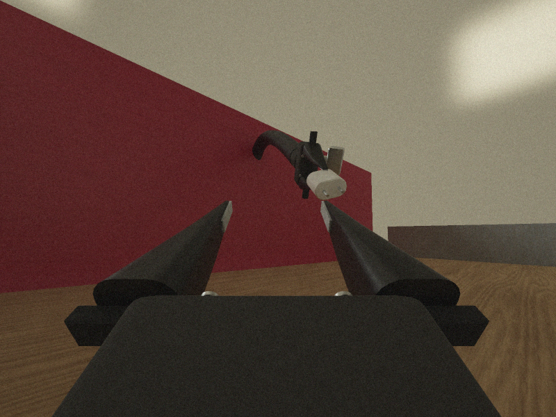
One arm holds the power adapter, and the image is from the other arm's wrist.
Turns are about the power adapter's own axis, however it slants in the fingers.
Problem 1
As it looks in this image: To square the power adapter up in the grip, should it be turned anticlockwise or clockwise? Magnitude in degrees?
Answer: Clockwise, 16°

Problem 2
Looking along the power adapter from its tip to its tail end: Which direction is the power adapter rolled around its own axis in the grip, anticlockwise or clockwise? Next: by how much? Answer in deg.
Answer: Anticlockwise, 16°

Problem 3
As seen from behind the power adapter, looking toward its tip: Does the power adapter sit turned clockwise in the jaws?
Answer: Yes

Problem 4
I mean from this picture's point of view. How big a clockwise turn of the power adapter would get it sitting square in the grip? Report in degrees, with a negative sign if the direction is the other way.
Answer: 16
